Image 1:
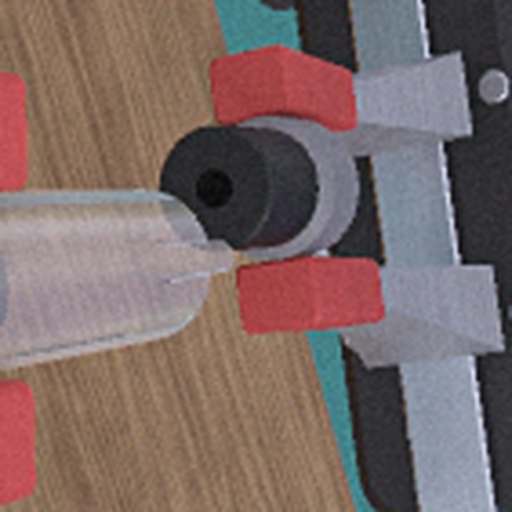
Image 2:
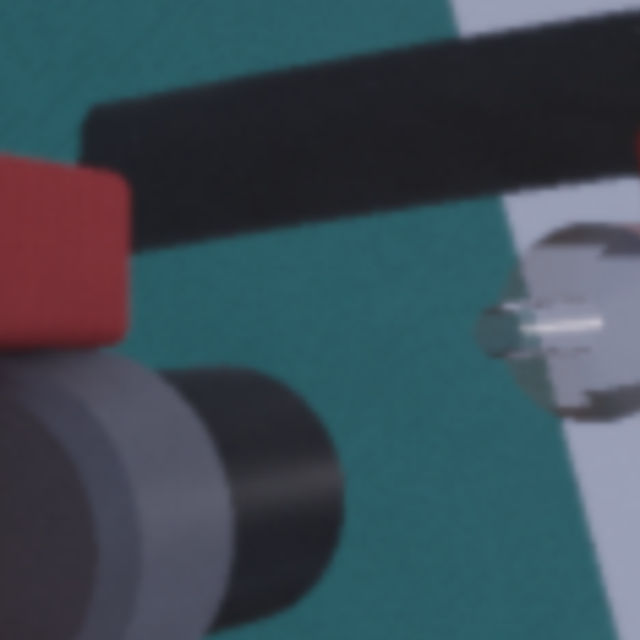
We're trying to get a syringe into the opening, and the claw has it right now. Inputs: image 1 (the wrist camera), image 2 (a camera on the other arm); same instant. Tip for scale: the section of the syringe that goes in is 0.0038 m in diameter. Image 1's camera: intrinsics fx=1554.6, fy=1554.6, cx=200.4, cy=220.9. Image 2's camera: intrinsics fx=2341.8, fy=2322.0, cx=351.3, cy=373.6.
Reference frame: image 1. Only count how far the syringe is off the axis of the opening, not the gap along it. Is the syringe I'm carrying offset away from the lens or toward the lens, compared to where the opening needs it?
It's offset toward the lens.
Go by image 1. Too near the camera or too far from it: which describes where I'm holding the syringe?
Too near the camera.
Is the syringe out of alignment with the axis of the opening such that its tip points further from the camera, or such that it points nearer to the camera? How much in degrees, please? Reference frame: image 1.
0°
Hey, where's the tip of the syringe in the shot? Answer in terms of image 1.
(219, 256)
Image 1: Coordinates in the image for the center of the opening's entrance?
(213, 188)
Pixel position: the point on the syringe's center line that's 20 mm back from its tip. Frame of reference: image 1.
(118, 267)
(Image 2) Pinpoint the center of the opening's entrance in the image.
(232, 493)
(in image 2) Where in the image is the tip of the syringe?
(497, 331)
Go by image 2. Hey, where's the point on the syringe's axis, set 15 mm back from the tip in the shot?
(589, 323)
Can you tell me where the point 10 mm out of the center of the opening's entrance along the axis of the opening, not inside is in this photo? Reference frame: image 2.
(319, 477)
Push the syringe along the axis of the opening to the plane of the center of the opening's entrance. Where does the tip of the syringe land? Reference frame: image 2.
(360, 342)
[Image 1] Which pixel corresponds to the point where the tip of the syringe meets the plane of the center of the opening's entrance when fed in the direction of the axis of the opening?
(291, 249)
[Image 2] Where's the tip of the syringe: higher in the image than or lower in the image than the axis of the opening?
higher
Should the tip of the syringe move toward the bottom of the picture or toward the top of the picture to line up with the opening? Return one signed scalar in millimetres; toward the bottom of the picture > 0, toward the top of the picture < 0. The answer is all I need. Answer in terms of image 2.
7
